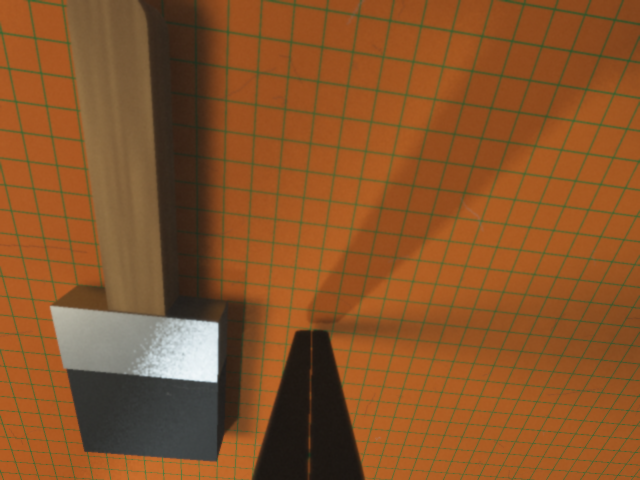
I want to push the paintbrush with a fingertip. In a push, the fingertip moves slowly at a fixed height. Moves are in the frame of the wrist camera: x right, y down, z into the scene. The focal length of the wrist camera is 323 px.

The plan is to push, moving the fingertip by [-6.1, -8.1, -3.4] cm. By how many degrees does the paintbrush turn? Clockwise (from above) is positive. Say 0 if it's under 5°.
-15
